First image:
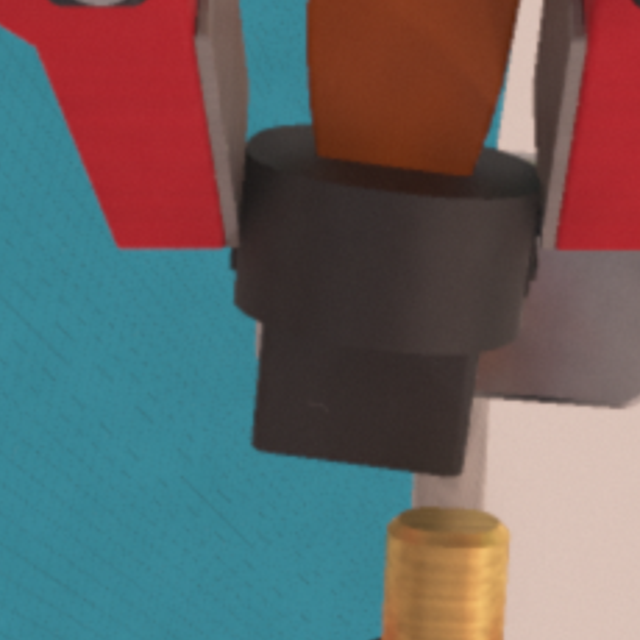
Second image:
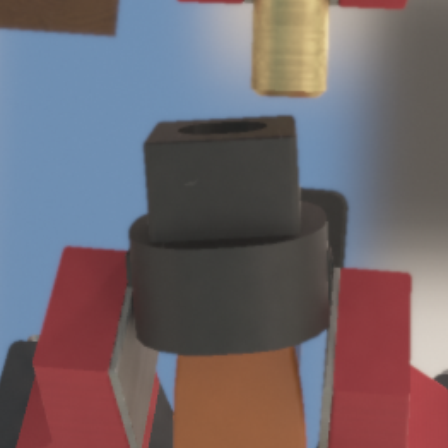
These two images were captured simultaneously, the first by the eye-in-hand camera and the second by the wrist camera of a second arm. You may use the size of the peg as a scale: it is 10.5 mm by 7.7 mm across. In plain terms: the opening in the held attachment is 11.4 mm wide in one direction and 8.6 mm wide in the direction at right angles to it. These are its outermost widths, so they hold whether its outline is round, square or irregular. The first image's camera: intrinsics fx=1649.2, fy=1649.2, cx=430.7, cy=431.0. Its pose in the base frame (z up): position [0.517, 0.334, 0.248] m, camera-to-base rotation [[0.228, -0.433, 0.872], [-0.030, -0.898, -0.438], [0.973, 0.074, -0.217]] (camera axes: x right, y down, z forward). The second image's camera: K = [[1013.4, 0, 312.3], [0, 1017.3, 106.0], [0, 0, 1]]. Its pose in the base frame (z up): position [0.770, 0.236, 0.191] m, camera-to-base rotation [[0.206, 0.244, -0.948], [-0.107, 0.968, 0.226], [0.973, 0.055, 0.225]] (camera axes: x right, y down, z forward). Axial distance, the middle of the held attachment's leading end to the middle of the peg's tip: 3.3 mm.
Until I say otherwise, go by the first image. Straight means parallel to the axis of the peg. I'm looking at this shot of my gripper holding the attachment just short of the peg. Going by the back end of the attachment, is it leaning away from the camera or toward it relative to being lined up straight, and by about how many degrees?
Toward the camera, 3.6°

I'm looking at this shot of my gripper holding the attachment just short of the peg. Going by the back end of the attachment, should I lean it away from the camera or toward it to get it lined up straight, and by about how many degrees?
Away from the camera, 3.6°

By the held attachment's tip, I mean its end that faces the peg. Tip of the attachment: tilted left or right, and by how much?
Left by 4.4°

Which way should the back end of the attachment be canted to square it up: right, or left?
It should be canted left.

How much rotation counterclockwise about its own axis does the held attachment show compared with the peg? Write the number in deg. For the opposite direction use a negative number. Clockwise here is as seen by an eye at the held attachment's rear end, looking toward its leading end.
-0.9

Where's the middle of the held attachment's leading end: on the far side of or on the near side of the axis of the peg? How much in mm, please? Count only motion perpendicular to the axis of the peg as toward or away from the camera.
12.2 mm to the far side

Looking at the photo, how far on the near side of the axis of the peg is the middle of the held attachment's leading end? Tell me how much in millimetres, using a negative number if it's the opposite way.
-12.2
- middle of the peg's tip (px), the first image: [449, 519]
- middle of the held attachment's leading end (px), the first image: [363, 432]
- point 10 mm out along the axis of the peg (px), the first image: [455, 407]
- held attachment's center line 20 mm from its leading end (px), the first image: [388, 219]
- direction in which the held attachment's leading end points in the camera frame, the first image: [-0.12, 0.92, 0.37]
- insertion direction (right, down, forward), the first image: [-0.05, 0.95, 0.31]
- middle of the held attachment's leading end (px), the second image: [222, 127]
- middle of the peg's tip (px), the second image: [288, 95]
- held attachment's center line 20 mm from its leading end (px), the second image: [231, 279]
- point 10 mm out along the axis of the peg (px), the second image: [286, 167]
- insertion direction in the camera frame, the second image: [0.03, -1.00, -0.09]
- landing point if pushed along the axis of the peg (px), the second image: [223, 101]
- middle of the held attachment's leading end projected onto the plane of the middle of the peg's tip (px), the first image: [362, 467]

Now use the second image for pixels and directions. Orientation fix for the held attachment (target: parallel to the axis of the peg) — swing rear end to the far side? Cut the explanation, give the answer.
no

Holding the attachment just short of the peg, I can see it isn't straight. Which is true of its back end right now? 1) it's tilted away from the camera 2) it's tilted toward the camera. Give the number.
1
